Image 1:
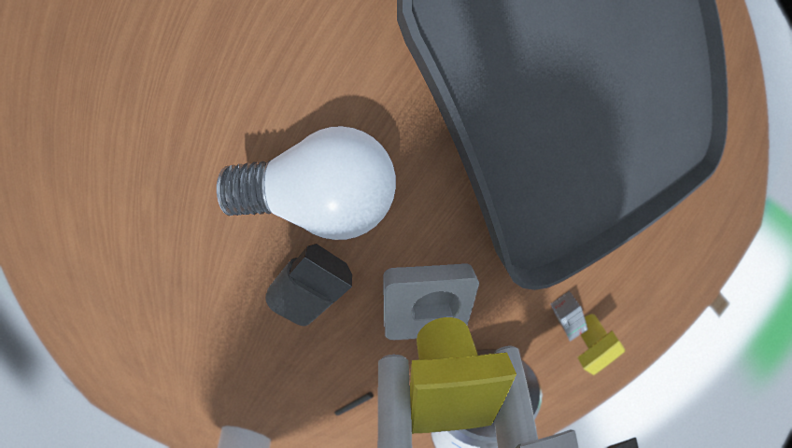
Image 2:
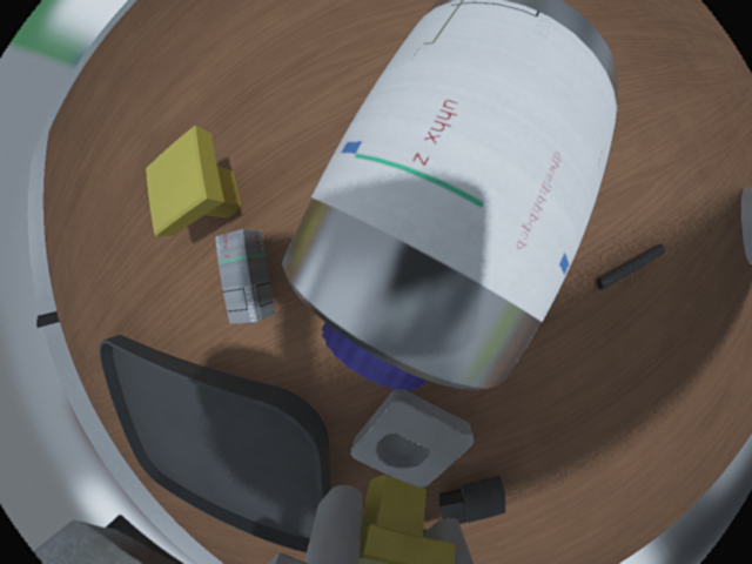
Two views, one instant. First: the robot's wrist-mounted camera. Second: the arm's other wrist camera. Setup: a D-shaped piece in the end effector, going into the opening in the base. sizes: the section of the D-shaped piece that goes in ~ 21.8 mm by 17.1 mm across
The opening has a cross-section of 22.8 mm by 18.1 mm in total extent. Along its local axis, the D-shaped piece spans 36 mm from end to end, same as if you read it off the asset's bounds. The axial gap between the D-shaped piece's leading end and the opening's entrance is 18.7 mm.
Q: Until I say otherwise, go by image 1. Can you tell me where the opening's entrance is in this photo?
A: (436, 309)

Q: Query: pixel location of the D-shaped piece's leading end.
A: (443, 337)

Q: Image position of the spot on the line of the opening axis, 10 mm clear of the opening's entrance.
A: (440, 326)

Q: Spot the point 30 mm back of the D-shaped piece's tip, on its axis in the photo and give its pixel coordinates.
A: (456, 397)

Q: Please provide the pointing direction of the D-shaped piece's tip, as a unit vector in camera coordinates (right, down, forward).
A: [0.00, -0.37, 0.93]

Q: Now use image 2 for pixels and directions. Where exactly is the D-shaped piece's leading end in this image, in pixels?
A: (397, 488)

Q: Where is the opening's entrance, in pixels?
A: (402, 451)

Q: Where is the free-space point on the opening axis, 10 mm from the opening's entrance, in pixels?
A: (401, 467)

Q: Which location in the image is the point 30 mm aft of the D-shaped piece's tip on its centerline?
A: (386, 557)

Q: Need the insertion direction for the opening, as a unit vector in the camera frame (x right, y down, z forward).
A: [0.14, -0.12, 0.98]

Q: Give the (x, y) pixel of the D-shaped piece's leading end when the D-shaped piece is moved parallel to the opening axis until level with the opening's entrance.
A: (400, 457)

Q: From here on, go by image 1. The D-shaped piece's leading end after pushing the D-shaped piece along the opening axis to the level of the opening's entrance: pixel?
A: (434, 304)

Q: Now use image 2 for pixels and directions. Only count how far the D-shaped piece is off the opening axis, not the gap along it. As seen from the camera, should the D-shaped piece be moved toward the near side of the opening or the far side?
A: near

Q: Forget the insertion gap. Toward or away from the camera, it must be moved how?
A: Toward the camera

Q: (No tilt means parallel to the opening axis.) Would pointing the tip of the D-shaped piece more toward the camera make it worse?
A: Yes

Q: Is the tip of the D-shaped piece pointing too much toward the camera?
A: Yes
